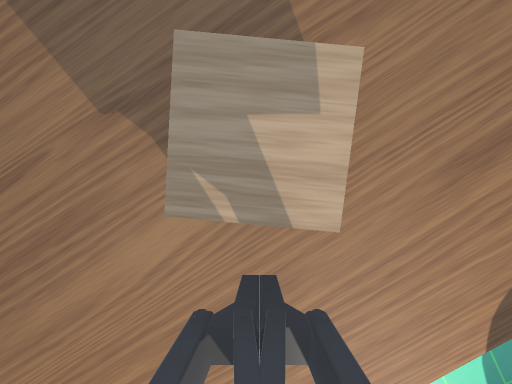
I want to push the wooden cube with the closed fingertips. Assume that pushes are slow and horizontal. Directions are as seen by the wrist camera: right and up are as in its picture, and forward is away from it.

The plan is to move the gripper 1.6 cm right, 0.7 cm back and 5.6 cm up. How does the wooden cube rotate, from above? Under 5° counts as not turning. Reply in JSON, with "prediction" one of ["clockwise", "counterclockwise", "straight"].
{"prediction": "counterclockwise"}

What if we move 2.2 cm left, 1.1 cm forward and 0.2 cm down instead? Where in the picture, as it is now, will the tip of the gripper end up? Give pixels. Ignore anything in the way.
(215, 286)
